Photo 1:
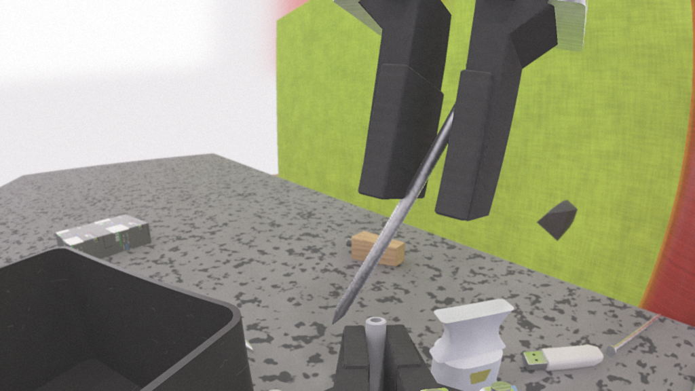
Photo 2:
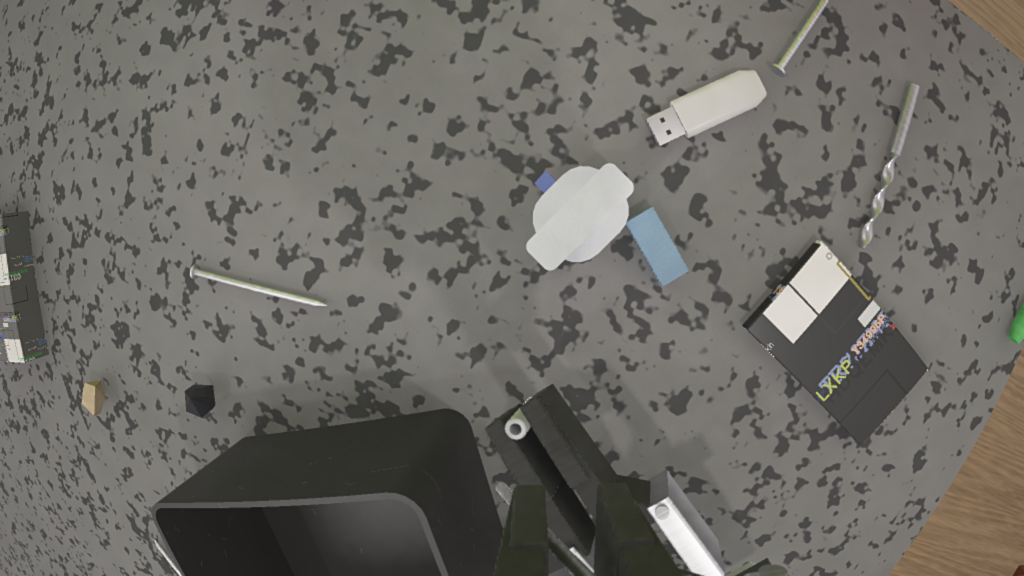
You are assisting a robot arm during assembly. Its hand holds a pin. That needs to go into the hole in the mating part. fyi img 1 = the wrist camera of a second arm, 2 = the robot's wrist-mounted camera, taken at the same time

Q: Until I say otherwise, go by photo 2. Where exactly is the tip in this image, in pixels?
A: [496, 481]
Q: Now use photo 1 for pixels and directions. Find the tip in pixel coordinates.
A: [332, 323]
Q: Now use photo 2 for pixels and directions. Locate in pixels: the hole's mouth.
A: [515, 429]
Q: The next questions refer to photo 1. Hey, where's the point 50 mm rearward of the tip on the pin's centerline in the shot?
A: [423, 172]
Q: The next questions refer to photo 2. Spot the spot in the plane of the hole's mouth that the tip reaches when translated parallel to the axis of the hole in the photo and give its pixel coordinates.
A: [498, 478]
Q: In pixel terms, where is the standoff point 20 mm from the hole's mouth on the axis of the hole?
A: [498, 450]
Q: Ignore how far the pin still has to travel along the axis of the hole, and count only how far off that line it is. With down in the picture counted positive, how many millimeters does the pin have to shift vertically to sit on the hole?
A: -16 mm
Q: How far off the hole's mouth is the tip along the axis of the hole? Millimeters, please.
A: 3 mm
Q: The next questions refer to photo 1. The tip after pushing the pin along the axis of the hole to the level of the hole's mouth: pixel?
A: [332, 333]
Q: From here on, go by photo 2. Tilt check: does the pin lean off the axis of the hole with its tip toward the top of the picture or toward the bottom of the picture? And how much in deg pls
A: down, 3°
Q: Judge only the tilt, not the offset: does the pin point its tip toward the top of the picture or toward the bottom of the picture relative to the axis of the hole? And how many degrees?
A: down, 3°
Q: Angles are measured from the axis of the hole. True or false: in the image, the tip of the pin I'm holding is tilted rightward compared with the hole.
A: False
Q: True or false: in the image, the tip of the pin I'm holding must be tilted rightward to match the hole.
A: True
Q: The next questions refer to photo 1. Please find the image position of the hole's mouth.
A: [376, 320]
